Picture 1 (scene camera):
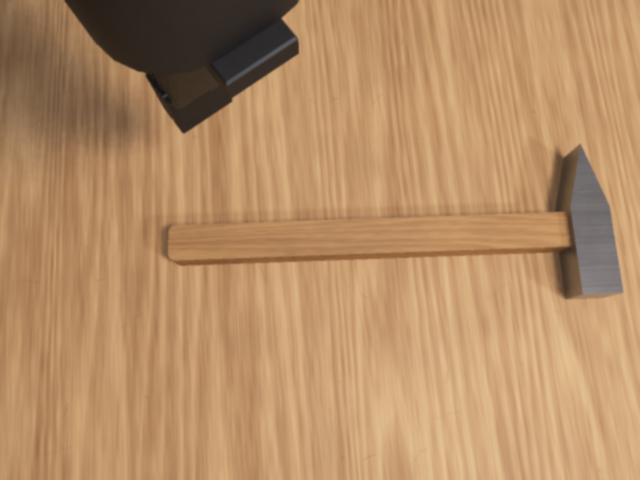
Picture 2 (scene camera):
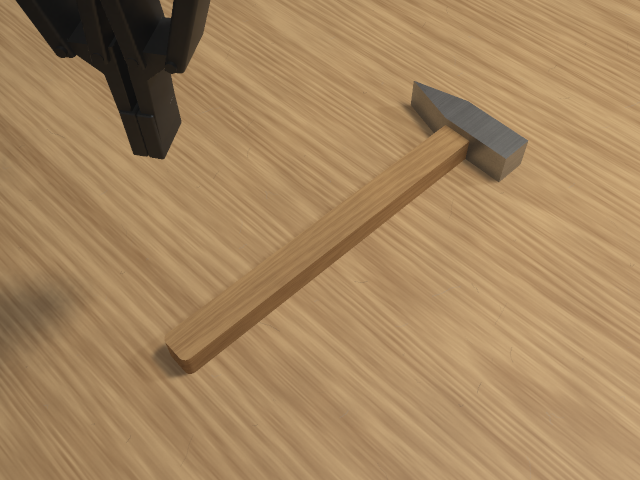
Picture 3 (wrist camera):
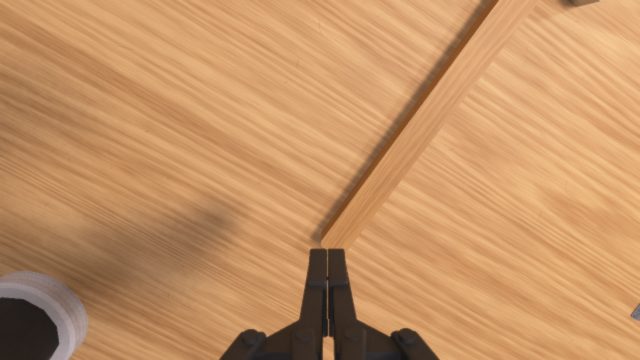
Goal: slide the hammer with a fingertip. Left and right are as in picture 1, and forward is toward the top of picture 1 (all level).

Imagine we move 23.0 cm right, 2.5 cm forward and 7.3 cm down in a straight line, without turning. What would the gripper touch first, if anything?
Nothing
